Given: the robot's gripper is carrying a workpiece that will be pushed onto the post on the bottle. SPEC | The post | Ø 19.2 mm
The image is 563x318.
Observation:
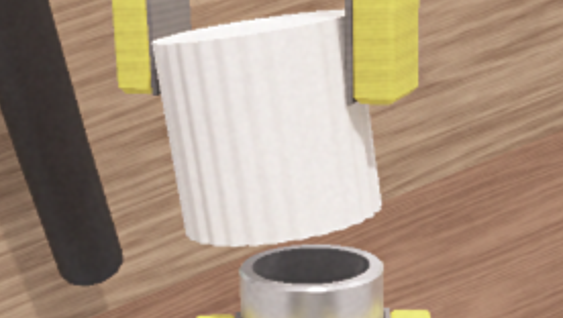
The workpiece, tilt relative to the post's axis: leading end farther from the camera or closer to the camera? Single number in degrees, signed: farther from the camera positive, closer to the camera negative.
-3
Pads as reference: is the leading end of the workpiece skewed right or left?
Right
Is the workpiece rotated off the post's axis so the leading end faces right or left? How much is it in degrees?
7 degrees right
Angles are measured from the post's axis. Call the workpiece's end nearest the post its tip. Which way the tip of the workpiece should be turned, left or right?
It should be turned to the left.
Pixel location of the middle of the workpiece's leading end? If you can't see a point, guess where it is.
(283, 217)
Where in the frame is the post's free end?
(311, 265)
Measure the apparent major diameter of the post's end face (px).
144
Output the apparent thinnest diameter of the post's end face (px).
45
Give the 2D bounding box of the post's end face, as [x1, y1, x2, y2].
[239, 243, 383, 288]
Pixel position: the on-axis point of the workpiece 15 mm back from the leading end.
(266, 106)
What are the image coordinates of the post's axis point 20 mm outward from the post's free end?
(307, 115)
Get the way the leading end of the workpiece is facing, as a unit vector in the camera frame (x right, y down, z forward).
[0.15, 0.95, 0.27]
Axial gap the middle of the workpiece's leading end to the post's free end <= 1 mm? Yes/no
No
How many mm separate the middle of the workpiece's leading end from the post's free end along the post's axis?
6 mm
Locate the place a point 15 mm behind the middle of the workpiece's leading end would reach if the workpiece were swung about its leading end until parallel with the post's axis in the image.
(279, 106)
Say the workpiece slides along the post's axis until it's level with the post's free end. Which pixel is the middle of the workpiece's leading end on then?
(284, 260)
